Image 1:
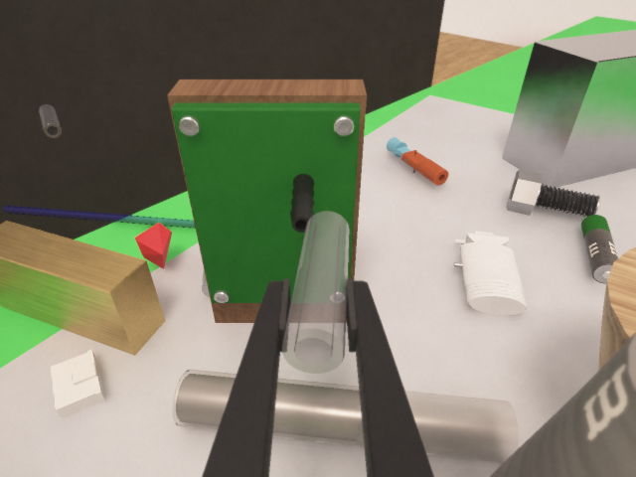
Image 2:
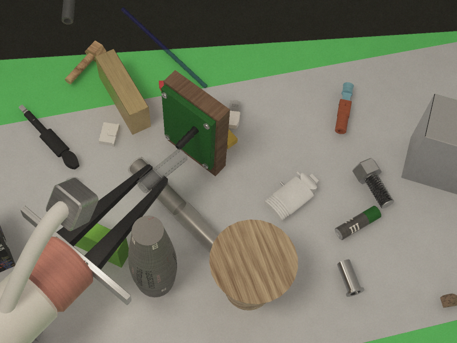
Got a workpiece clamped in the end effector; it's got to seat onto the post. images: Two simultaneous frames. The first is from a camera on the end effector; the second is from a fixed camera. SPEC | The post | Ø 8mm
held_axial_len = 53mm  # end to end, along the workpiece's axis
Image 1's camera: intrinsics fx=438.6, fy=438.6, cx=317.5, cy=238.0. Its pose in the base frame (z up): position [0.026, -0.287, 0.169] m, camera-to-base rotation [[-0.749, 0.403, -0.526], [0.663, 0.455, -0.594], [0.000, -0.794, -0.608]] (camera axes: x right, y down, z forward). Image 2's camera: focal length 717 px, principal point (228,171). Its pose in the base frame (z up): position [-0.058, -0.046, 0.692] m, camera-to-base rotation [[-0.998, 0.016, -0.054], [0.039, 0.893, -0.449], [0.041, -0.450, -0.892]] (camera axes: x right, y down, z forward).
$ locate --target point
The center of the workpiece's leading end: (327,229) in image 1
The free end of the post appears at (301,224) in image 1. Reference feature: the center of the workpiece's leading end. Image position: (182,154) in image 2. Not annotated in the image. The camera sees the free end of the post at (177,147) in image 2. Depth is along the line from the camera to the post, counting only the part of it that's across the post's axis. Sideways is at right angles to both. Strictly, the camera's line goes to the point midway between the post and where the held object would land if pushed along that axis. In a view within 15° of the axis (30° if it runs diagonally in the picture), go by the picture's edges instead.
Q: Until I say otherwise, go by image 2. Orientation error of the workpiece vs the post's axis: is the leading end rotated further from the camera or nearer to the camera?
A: Further
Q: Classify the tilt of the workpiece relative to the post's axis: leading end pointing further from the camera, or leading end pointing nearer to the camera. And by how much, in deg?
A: 4° further
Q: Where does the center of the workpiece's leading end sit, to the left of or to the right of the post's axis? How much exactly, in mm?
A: 8.0 mm right
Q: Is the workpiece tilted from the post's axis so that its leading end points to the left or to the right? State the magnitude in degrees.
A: 6° right
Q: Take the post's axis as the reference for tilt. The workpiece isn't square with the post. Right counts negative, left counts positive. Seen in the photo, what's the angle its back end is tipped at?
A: 6°
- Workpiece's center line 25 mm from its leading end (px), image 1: (322,275)
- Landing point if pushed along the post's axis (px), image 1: (327,224)
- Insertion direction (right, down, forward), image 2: [0.63, -0.68, 0.37]
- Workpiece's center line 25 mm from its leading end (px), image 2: (163,169)
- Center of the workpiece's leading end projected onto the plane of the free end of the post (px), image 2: (184,152)
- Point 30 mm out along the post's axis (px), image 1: (298,289)
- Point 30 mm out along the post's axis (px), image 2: (156,168)
